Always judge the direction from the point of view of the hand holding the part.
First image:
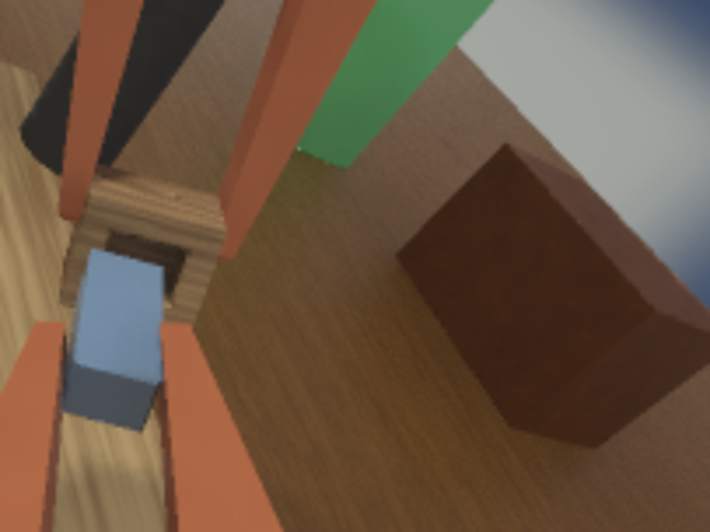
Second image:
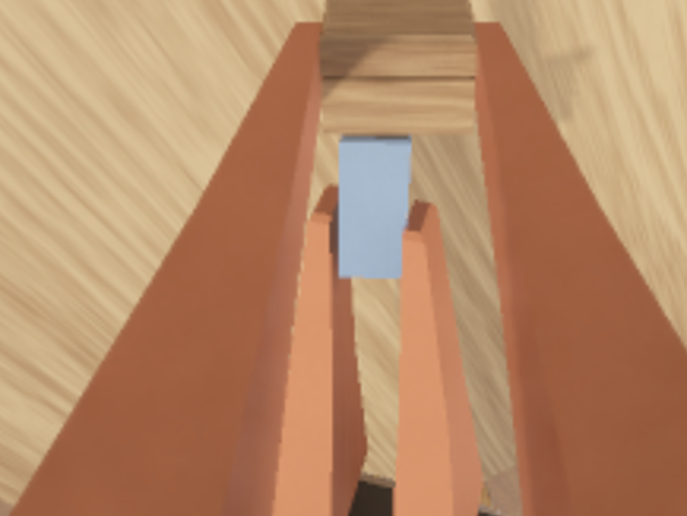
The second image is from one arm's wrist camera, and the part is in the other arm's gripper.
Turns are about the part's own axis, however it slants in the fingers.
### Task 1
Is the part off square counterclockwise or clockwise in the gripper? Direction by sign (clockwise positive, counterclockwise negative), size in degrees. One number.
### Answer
15
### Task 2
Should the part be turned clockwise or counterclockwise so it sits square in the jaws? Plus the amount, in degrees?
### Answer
Counterclockwise, 15°
